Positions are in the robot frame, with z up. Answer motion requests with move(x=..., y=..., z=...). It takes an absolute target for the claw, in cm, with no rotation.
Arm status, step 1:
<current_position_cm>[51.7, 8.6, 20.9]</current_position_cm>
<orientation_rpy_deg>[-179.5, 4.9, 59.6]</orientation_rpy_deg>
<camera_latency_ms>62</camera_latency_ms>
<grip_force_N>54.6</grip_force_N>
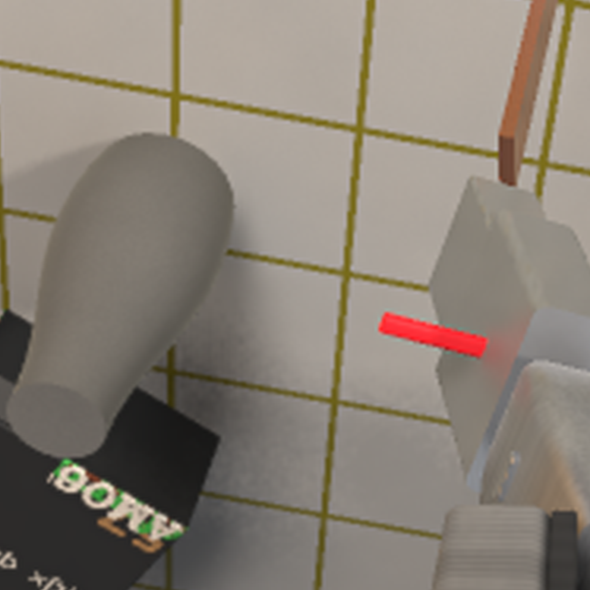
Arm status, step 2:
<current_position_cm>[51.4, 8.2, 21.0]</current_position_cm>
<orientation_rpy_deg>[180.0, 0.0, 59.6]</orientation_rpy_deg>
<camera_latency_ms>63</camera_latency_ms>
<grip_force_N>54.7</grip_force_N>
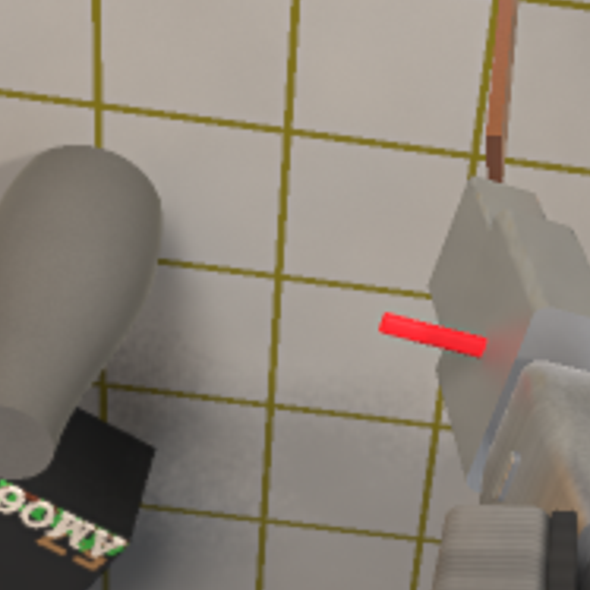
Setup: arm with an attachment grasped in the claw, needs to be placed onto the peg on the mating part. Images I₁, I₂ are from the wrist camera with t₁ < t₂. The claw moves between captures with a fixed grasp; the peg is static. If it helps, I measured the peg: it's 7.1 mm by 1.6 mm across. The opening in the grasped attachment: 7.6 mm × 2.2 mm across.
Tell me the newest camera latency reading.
63 ms
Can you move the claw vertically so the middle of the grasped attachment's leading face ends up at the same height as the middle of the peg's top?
move(x=51.4, y=8.2, z=19.5)
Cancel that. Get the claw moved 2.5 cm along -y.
move(x=51.4, y=5.7, z=21.0)
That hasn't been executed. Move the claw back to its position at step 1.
move(x=51.7, y=8.6, z=20.9)
